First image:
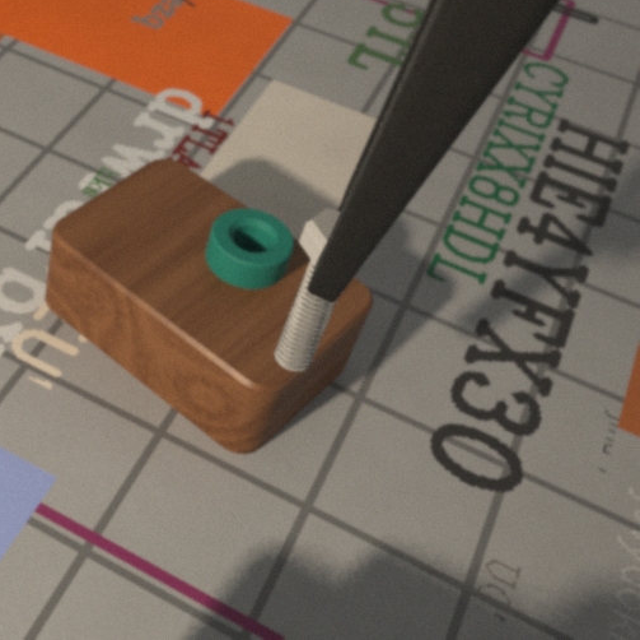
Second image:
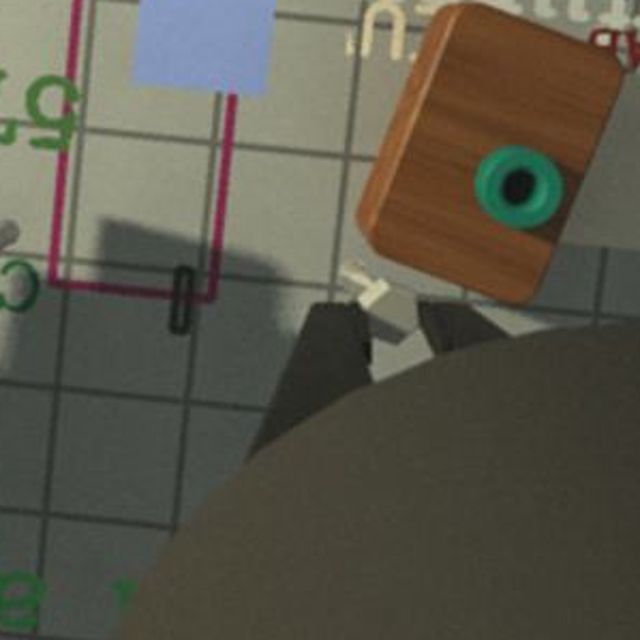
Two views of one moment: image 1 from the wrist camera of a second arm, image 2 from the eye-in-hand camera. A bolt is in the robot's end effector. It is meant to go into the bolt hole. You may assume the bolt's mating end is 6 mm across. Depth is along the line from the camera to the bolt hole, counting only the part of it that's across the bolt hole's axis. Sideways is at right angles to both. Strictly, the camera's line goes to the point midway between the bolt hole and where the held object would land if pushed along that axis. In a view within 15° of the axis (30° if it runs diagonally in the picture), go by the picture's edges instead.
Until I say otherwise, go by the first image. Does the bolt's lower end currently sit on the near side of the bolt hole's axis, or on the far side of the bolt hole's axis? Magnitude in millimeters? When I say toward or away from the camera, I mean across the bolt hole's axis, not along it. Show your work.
The first image: tip at [292, 359], bolt hole at [253, 235]
The second image: tip at [353, 274], bolt hole at [523, 189]
Let g be the gap along the axis, d the offset away from the first image's camera, and s the offset to the right in the first image
s ≈ 13.1 mm
In the first image it looks -17.3 mm out along the axis: 0.74 g + 0.67 d - 0.03 s = -17.3
In the second image it looks 30.1 mm across the axis (down is positive): -0.54 d + 0.84 s = 30.1
Solving: g = 9.2 mm, d = -35.4 mm
So: 35.4 mm to the near side
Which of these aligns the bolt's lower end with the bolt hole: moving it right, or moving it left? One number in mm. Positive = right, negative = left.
-13.1
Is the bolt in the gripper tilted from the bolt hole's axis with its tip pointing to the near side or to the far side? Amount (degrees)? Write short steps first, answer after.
Tip at [292, 359]
10 mm back along its center line: [310, 313]
If it were straight, that would be at [308, 317]
The difference has a component of 5.6 px to the far side
At about 4.6 px/mm, that's 5.6 / 4.6 = 1.2 mm
Its back end leans asin(1.2 / 10) = 7° that way, so its tip points to the near side
So: 7 degrees to the near side
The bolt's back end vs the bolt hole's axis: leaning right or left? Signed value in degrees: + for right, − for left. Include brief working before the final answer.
Tip at [292, 359]
10 mm back along its center line: [310, 313]
If it were straight, that would be at [308, 317]
The difference has a component of 1.0 px right
At about 6.68 px/mm, that's 1.0 / 6.68 = 0.1 mm
Its back end leans asin(0.1 / 10) = 1° that way, so its tip points left
So: 1
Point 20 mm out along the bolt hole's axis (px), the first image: [277, 154]
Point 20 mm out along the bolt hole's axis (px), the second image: [556, 208]
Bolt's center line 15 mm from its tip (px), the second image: [374, 296]
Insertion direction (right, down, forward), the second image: [0.01, -0.07, 1.00]
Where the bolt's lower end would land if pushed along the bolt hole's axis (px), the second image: [347, 263]
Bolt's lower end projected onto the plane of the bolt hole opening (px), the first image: [278, 393]
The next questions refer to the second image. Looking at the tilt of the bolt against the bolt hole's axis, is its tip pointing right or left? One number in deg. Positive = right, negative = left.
-7
